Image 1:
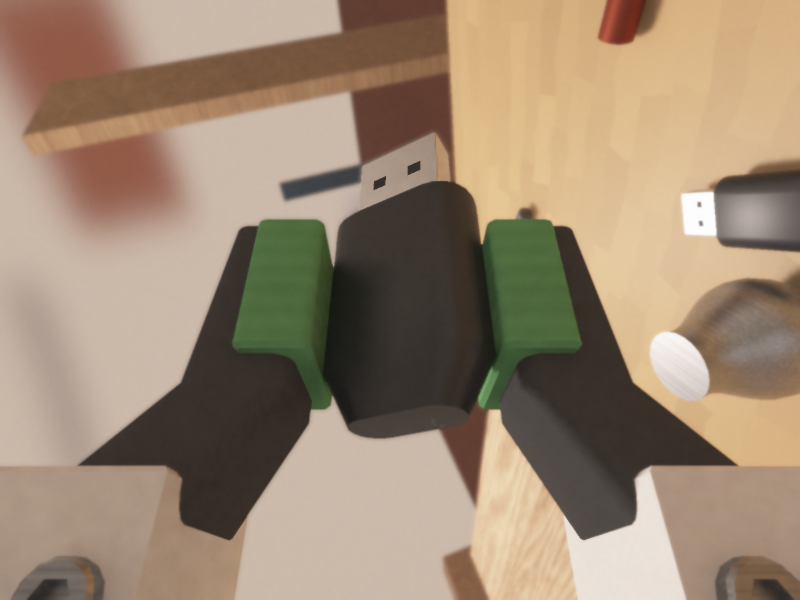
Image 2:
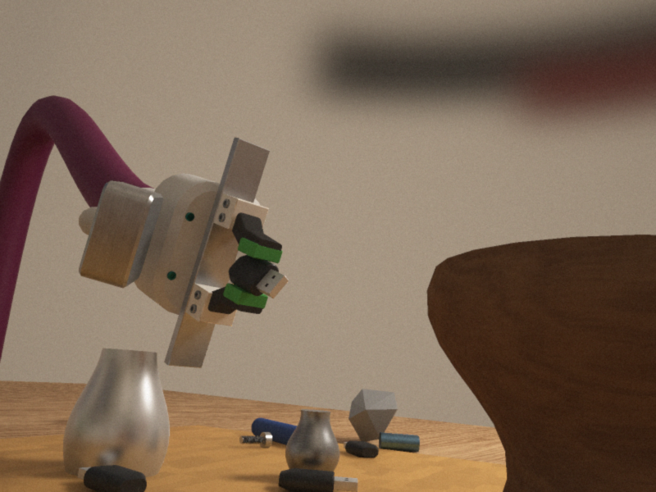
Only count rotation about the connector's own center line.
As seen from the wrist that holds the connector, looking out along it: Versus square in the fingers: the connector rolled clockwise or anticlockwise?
anticlockwise
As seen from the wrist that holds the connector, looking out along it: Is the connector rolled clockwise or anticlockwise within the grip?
anticlockwise
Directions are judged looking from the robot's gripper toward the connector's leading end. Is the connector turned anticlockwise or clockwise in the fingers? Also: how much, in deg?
anticlockwise, 29°
